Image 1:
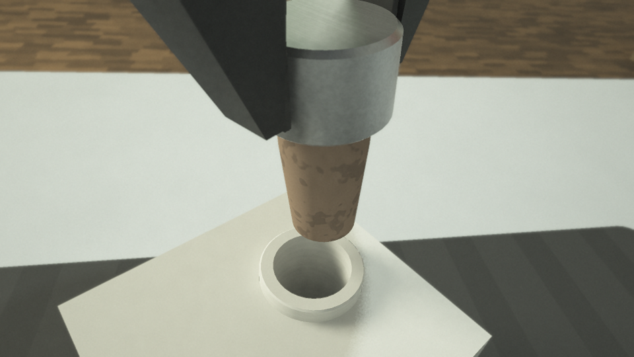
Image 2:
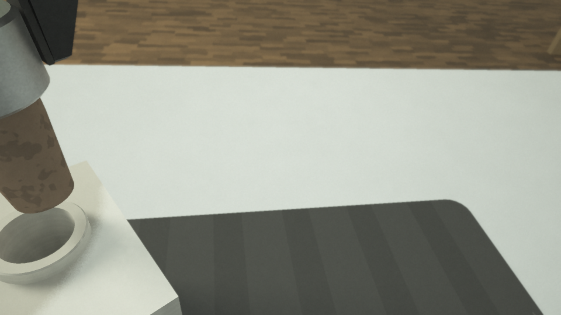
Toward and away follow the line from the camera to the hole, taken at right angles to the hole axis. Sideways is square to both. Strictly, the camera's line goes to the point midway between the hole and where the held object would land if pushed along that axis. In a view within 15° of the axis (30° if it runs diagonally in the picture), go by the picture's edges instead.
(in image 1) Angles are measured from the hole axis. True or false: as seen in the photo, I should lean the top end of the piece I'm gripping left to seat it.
False

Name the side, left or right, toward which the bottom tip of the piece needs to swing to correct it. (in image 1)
left

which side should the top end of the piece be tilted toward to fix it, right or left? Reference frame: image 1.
right

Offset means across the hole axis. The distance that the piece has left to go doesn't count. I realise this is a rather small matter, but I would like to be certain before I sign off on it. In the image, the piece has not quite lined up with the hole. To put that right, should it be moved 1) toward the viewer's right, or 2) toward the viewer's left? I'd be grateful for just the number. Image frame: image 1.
2

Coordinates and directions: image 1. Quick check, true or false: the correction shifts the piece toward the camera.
True

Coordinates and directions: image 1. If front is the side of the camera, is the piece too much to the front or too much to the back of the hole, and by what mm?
Too much to the back, 6.8 mm.
